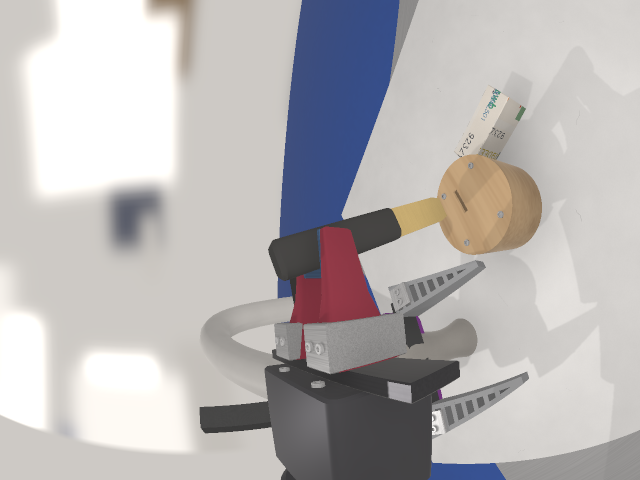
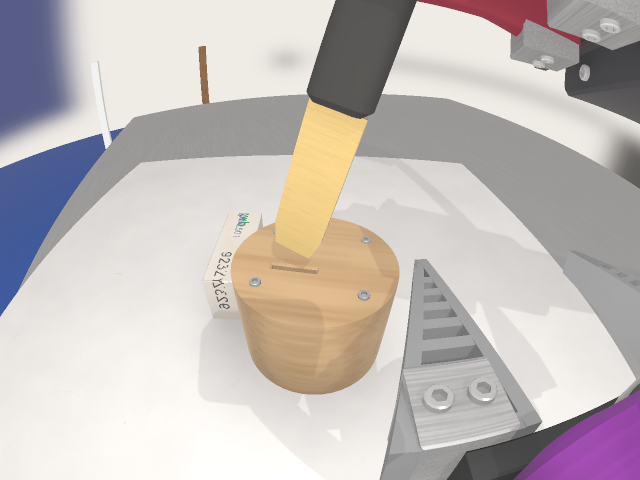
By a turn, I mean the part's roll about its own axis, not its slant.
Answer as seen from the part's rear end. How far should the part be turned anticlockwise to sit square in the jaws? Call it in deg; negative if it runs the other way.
-2.6

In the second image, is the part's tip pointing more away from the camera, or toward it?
away
